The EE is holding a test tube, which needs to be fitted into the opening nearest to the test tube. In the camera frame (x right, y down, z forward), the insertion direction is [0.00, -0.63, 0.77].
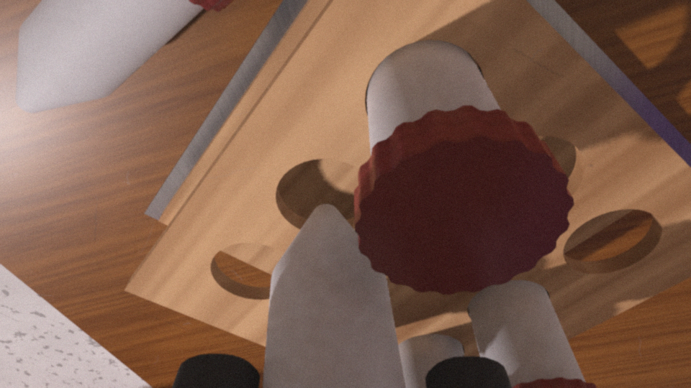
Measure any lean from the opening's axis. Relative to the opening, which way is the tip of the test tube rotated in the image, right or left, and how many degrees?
Left, 4 degrees

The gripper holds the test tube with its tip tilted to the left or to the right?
The tip is tilted to the left.

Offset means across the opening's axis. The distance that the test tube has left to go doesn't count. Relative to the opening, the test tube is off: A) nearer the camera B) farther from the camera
B

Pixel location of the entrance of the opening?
[325, 199]

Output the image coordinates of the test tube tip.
[325, 213]

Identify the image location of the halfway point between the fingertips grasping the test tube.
[342, 373]

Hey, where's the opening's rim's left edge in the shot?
[275, 196]

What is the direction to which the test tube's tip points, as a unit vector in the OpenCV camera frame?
[-0.07, -0.63, 0.77]

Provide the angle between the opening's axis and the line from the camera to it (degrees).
40°

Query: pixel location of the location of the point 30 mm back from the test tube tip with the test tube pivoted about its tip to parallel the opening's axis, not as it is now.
[316, 359]

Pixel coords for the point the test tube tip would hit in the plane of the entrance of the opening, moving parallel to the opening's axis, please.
[325, 207]
